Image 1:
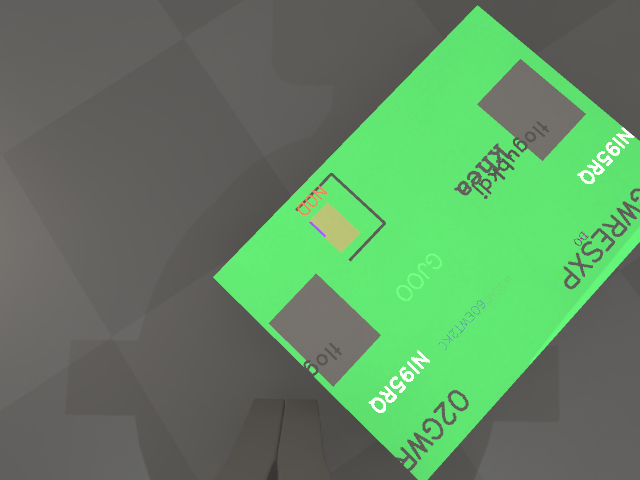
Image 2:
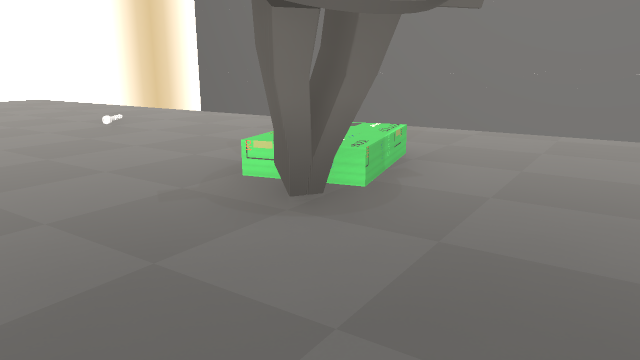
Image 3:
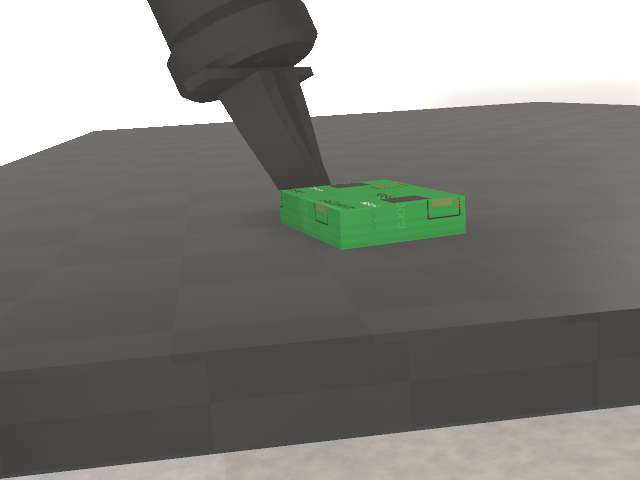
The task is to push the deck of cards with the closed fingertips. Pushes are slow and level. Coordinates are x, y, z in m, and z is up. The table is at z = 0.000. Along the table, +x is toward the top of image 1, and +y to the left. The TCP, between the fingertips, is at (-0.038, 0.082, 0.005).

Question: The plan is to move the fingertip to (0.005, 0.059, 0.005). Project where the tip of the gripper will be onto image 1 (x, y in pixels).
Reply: (384, 254)

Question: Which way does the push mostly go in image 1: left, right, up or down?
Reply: up

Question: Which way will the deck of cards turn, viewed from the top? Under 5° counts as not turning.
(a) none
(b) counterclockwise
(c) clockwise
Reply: c
